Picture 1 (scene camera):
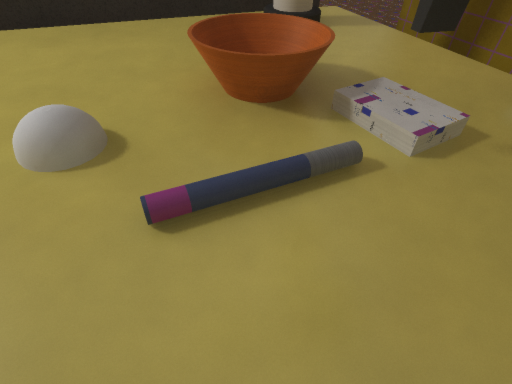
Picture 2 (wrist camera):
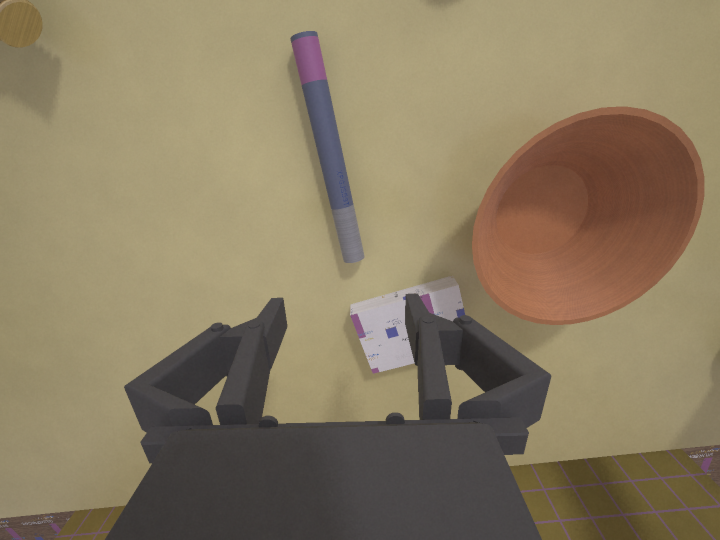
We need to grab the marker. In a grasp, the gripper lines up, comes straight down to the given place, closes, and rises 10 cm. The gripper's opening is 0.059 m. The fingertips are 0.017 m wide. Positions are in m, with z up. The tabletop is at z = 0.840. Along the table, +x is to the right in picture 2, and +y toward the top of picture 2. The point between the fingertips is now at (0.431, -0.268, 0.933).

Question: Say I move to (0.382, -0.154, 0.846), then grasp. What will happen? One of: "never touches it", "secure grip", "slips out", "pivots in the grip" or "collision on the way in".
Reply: collision on the way in

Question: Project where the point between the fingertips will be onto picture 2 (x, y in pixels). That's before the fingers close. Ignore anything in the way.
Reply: (266, 73)

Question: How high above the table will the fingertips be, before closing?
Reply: 0.006 m

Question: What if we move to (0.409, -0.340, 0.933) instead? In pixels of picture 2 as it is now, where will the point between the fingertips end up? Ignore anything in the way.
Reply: (309, 418)

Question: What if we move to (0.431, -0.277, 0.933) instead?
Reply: (345, 327)
